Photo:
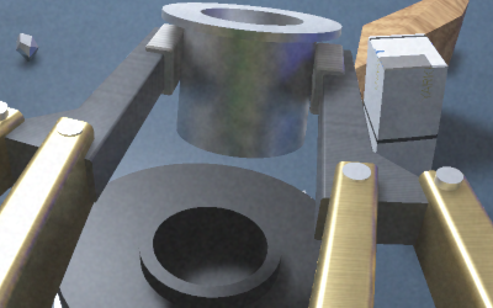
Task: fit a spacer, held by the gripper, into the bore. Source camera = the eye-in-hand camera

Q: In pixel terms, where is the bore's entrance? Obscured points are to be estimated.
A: (210,243)
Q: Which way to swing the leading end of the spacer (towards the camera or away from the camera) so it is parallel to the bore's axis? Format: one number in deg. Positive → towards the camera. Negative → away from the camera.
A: -13.7
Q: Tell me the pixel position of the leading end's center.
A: (240,132)
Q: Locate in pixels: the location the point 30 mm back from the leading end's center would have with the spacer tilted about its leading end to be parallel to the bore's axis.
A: (248,25)
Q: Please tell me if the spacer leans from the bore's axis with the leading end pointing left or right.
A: Left
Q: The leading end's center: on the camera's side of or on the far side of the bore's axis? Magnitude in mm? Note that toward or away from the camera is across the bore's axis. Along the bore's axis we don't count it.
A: Far side, 3.9 mm
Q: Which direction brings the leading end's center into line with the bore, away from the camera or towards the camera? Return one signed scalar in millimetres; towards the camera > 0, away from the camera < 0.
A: 3.9
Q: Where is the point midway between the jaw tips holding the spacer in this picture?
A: (249,56)
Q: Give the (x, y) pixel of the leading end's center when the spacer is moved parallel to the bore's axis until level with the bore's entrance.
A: (234,235)
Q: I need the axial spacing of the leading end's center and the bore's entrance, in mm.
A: 38.3 mm
